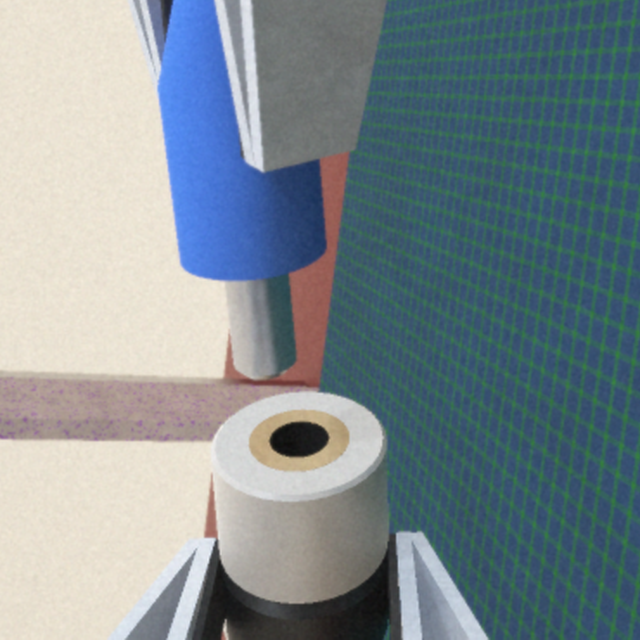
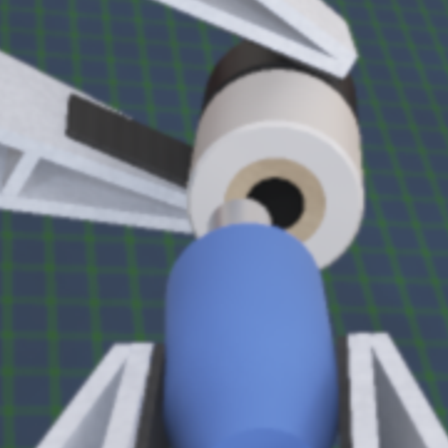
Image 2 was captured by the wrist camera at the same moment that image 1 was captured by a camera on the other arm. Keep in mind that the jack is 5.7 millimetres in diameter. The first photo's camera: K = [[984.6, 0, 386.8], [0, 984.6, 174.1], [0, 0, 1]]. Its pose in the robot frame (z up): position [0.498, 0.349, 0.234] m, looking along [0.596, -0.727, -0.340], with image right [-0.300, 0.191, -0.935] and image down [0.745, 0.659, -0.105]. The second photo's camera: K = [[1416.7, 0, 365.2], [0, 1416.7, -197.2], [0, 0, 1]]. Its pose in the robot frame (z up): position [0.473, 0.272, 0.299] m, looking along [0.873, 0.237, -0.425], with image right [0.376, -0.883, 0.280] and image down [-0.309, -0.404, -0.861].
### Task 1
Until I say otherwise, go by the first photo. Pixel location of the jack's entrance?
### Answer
(299, 439)

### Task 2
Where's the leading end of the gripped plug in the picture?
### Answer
(266, 369)

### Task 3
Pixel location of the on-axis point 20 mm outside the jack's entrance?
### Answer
(289, 250)

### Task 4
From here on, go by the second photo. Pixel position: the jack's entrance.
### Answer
(275, 204)

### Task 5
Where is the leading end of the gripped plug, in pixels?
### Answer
(239, 222)

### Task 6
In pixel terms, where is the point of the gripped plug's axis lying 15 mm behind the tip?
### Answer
(246, 323)

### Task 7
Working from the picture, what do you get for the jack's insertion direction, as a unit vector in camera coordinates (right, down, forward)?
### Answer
[-0.04, -0.23, 0.97]

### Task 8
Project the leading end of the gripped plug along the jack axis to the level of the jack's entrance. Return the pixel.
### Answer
(245, 164)

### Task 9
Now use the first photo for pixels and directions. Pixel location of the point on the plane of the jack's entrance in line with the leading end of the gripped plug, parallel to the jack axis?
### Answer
(272, 470)

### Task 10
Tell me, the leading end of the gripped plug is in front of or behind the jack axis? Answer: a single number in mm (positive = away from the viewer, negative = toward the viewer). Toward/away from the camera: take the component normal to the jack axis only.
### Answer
-4.3

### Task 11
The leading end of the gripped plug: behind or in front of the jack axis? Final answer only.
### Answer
In front

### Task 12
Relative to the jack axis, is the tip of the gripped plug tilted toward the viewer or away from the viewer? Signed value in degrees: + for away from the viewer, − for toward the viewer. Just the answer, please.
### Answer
-4.6

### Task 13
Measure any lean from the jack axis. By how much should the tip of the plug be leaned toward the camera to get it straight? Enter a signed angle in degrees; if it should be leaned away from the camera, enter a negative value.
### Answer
-4.6°

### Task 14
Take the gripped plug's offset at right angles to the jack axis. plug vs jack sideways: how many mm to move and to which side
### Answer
2.6 mm, right

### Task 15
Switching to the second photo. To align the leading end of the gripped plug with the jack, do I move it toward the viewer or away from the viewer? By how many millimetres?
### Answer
4.0 mm away

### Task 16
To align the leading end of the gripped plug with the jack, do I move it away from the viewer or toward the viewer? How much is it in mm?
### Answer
4.0 mm away
